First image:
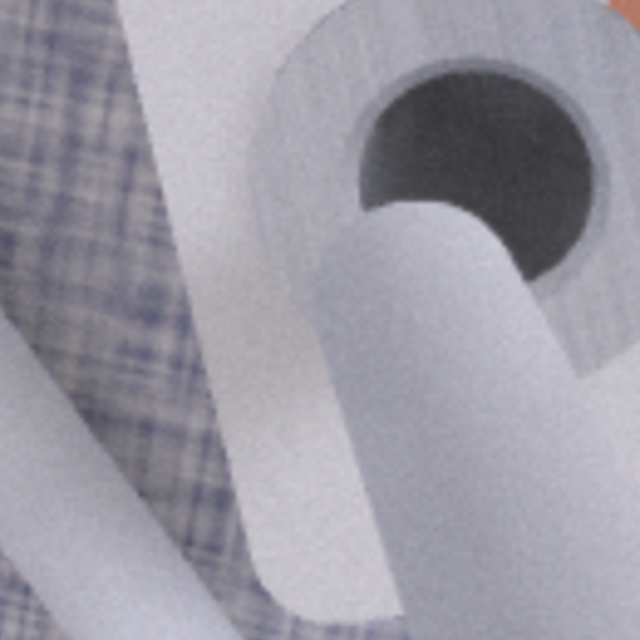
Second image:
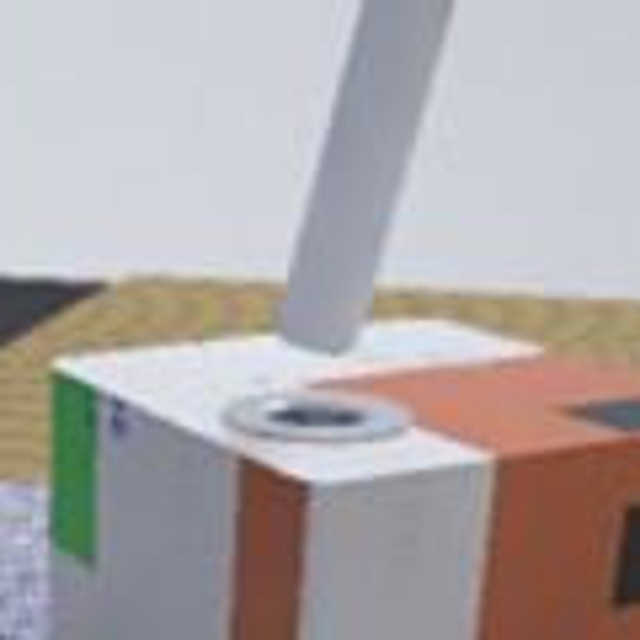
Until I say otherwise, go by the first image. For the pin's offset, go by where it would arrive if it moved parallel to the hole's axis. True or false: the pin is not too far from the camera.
False

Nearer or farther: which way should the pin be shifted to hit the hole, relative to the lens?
Nearer

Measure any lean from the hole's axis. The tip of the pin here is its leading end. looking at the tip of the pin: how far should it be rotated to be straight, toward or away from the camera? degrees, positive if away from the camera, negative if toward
-5°

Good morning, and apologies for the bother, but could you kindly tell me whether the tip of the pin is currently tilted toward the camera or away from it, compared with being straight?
Away

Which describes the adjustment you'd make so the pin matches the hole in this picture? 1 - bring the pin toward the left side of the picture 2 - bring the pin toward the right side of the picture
2

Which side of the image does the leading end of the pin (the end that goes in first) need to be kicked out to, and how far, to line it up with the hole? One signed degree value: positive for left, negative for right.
-12°

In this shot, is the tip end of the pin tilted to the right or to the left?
It's tilted to the left.

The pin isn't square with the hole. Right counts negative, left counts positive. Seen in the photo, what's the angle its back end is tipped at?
-12°
